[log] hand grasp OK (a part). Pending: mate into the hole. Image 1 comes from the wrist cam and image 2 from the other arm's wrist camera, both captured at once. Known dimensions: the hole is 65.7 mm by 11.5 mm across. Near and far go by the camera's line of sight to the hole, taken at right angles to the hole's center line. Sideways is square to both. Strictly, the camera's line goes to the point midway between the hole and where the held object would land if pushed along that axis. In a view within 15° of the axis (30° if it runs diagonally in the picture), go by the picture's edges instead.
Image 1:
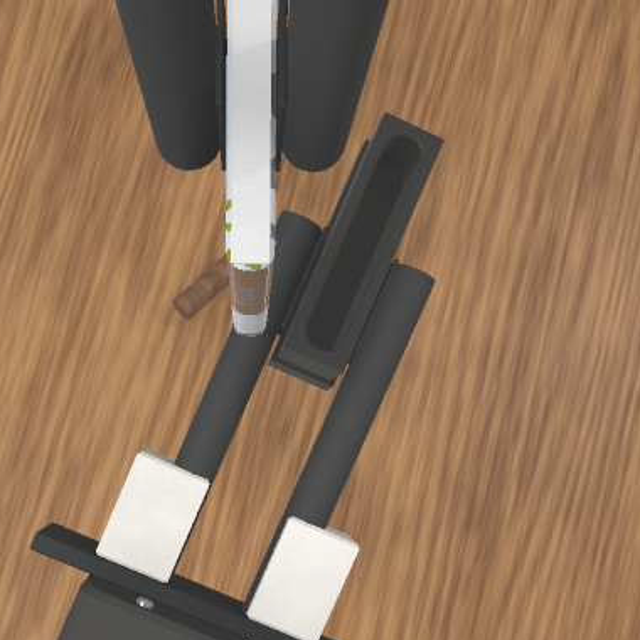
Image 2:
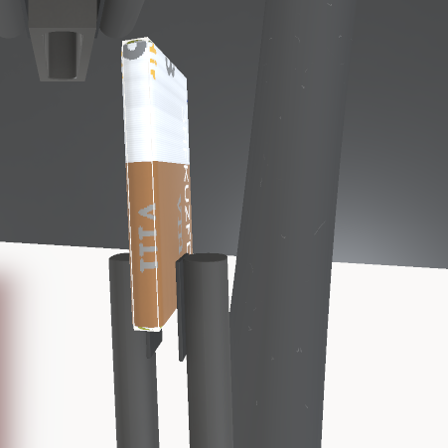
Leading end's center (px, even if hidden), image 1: (250, 223)
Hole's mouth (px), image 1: (364, 243)
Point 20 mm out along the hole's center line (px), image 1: (377, 224)
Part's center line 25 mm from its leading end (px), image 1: (250, 195)
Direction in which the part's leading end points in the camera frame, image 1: [-0.02, -0.04, 1.00]
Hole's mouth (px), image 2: (62, 60)
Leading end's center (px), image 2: (158, 61)
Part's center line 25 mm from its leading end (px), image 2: (161, 137)
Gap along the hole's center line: 3 mm
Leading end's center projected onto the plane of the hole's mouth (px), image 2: (158, 53)
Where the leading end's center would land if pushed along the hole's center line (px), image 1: (250, 226)
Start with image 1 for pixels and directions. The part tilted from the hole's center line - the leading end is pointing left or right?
Right
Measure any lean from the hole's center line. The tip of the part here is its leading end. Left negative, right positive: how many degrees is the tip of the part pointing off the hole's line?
2.8°
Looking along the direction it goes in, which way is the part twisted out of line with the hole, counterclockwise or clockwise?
It's twisted 23.0° counterclockwise out of line.
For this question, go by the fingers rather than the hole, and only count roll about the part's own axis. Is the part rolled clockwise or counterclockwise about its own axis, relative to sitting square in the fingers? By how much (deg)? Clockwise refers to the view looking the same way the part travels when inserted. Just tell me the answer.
0.0 deg
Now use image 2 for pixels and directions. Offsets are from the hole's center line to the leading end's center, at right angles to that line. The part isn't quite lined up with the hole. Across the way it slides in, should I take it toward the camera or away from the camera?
away
